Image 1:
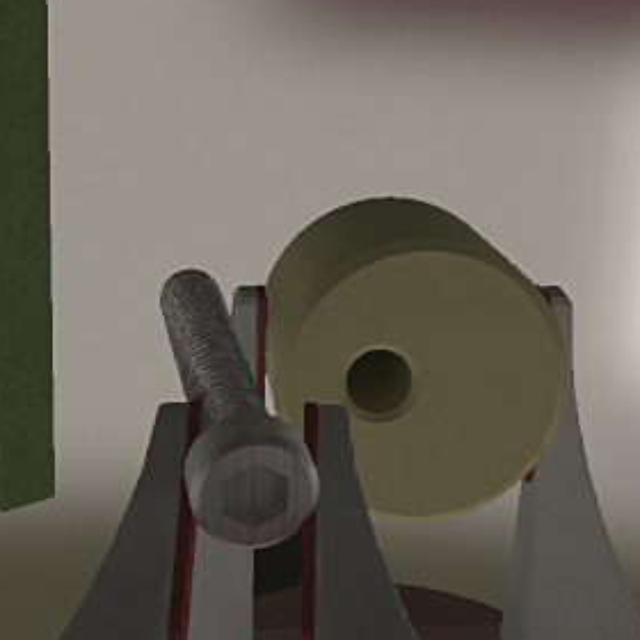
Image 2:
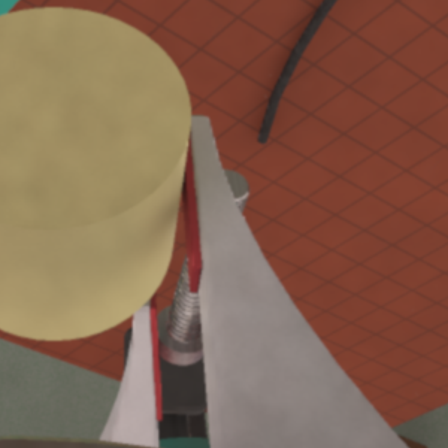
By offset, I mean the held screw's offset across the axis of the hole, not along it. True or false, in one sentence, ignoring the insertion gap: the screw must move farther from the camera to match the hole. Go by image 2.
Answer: False, it must not move farther from the camera.
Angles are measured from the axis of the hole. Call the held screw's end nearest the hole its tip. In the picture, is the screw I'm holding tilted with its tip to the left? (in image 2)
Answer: No
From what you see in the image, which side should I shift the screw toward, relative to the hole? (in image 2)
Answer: The left
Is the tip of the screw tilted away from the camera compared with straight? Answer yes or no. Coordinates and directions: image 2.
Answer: yes
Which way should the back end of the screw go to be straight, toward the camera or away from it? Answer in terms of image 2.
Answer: Away from the camera, by 9°.
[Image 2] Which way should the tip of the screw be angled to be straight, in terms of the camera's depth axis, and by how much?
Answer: Toward the camera, 9°
